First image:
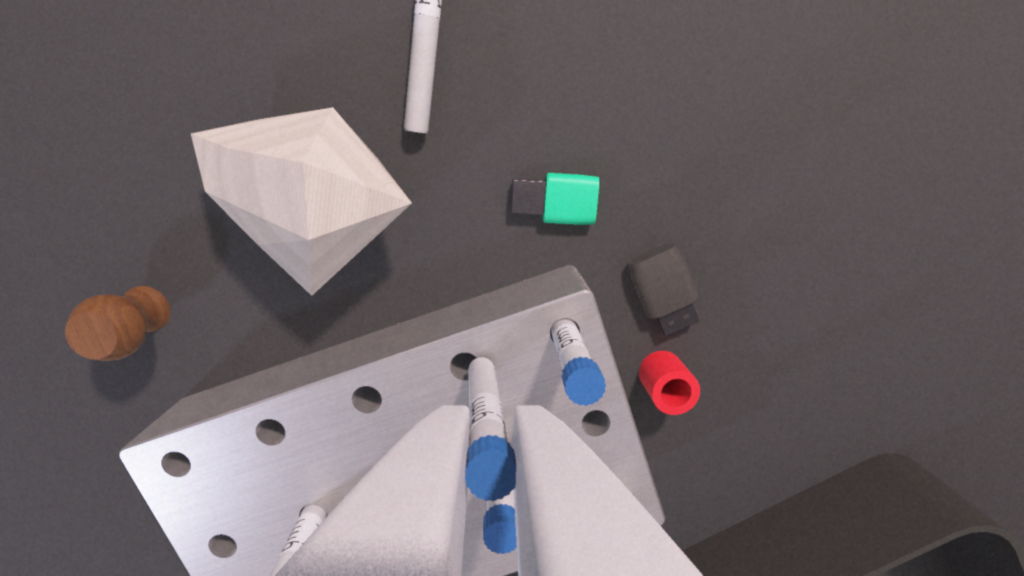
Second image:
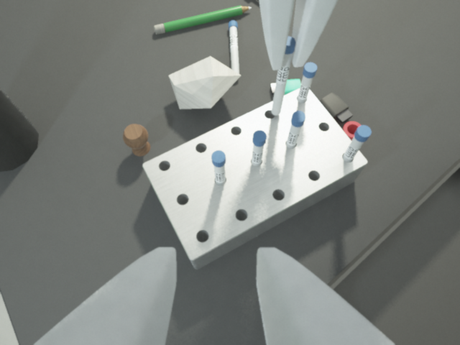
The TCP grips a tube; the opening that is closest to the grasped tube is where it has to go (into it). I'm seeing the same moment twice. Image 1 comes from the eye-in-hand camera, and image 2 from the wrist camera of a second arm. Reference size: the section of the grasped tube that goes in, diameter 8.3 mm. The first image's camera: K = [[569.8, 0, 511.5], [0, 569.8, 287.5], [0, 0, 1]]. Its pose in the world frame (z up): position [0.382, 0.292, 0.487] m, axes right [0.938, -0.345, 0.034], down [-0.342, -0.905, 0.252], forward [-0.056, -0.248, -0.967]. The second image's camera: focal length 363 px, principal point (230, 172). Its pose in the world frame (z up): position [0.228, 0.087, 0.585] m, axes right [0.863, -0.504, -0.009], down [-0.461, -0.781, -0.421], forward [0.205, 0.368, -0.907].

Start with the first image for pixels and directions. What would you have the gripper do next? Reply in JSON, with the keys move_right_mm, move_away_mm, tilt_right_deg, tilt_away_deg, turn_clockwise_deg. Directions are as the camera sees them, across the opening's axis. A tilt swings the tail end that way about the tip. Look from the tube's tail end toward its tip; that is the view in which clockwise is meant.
{"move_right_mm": -5.4, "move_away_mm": 0.4, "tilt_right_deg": -2, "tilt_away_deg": 7, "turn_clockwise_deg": 0}

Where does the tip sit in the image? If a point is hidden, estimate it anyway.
(481, 369)

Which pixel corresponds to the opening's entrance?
(464, 366)

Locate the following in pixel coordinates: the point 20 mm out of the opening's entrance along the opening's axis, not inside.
(461, 392)

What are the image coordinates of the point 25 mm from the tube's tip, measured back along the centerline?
(483, 393)

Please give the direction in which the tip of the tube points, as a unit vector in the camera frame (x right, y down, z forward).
[-0.08, -0.13, 0.99]

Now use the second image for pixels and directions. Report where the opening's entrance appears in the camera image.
(269, 114)

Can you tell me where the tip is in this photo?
(276, 112)

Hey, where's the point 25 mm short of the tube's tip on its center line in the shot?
(279, 91)

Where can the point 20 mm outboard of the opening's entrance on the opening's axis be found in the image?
(271, 100)

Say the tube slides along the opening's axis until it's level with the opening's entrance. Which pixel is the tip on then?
(275, 113)

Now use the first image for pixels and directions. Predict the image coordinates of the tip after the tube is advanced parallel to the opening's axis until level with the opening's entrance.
(481, 366)
